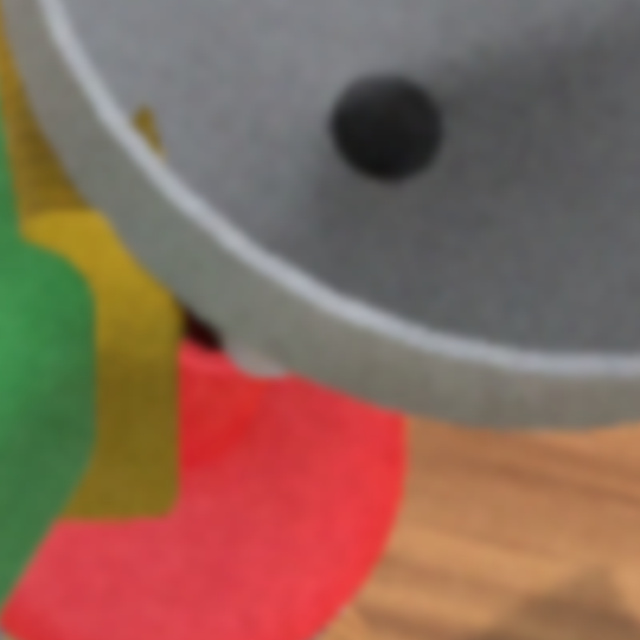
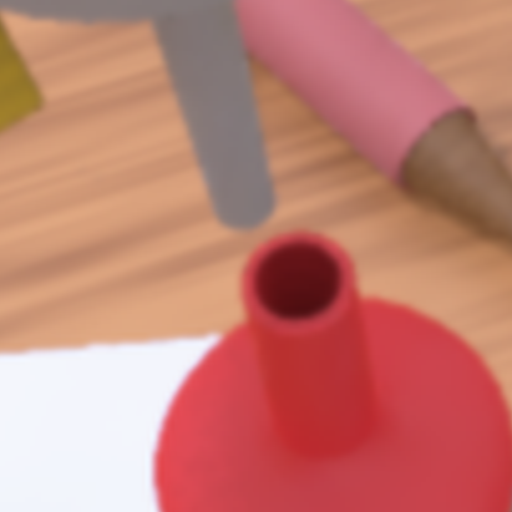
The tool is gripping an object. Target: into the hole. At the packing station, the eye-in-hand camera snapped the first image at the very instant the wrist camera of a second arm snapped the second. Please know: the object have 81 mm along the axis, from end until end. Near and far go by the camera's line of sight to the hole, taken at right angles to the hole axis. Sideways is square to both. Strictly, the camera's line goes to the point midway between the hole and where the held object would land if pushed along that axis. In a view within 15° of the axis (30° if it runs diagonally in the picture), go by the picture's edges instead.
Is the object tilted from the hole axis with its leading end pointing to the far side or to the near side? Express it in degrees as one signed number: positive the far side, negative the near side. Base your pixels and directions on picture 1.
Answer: -1

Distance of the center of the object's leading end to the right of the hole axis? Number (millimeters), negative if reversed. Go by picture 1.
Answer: 4.0

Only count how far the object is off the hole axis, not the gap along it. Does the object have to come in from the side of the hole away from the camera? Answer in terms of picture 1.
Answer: No

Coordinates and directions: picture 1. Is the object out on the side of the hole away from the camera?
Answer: No
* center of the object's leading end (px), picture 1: (267, 333)
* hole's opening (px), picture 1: (222, 290)
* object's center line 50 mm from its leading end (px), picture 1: (411, 85)
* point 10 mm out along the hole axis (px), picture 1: (240, 250)
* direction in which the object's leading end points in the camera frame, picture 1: [-0.04, 0.36, 0.93]
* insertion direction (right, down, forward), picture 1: [-0.02, 0.36, 0.93]
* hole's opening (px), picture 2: (297, 280)
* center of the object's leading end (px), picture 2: (244, 203)
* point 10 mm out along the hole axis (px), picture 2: (287, 233)
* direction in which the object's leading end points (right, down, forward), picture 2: [0.00, 0.51, 0.86]
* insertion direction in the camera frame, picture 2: [-0.01, 0.52, 0.85]
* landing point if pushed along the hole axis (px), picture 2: (255, 248)
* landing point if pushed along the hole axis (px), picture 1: (249, 368)

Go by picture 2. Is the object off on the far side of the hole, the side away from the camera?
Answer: Yes

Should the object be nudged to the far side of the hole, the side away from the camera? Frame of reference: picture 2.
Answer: No

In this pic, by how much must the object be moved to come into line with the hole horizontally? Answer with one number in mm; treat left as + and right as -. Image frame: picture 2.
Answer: -3.5 mm

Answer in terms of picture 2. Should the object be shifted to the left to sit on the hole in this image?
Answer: No
